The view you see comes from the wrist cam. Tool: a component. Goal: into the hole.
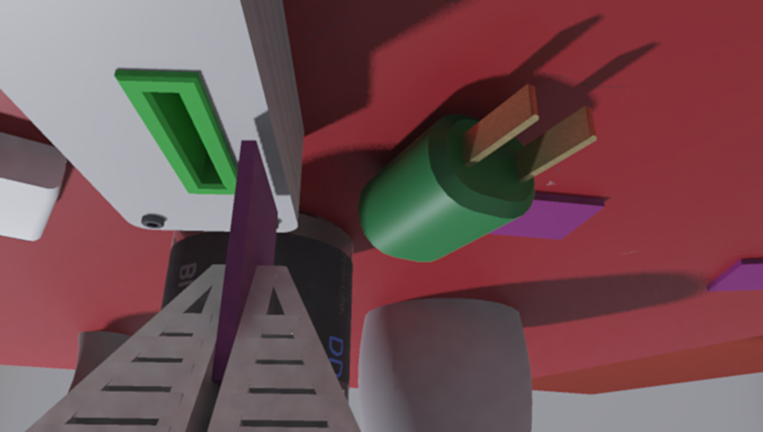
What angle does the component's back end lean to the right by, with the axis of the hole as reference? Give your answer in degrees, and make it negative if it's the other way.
0
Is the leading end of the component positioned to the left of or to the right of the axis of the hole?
Right
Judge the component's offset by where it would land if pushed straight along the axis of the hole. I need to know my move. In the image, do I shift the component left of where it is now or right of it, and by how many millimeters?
Left of it, 10.7 mm
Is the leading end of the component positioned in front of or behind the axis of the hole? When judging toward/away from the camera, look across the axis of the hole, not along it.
Behind
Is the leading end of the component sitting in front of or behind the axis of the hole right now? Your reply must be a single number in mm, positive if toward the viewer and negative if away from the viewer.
-4.6
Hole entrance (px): [191, 148]
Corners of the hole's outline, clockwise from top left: [148, 94], [177, 95], [223, 187], [201, 187]
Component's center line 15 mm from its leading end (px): [252, 272]
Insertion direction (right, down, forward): [0.01, -0.92, 0.39]
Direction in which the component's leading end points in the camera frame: [0.01, -0.92, 0.39]
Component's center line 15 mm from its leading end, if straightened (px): [252, 272]
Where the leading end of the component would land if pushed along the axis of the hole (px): [262, 173]
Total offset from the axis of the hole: 11.7 mm
